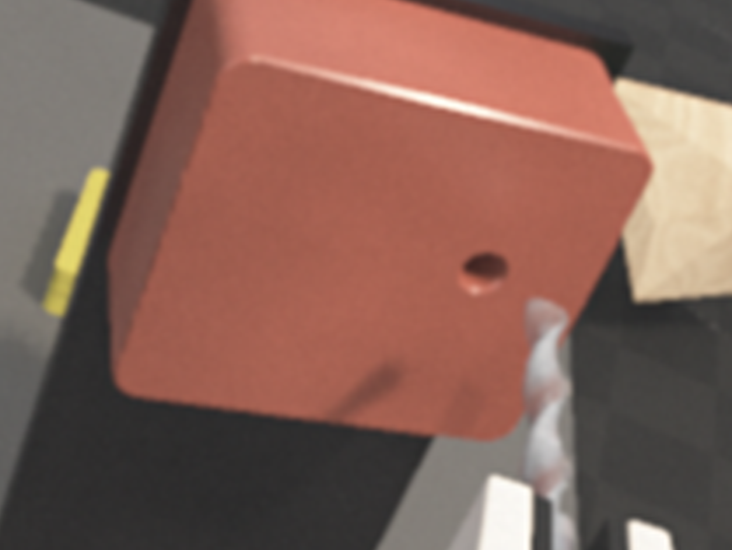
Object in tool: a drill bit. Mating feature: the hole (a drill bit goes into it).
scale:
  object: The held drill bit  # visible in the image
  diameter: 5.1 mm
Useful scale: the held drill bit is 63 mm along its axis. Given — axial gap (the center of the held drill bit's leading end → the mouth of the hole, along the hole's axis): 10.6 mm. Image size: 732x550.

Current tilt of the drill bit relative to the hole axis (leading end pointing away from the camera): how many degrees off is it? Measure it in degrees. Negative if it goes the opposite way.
10

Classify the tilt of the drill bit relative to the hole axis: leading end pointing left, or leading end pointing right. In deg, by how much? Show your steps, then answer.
Leading end at [546, 309]
20 mm back along its center line: [546, 423]
If it were straight, that would be at [594, 434]
The difference has a component of 41.7 px left
At about 9.73 px/mm, that's 41.7 / 9.73 = 4.3 mm
Its rear end leans asin(4.3 / 20) = 12° that way, so its leading end points right
Answer: right, 12°
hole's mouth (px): [483, 272]
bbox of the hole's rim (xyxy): [462, 255, 504, 289]
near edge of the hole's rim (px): [477, 257]
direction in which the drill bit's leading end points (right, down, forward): [0.00, -0.53, 0.85]
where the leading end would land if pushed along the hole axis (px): [523, 252]
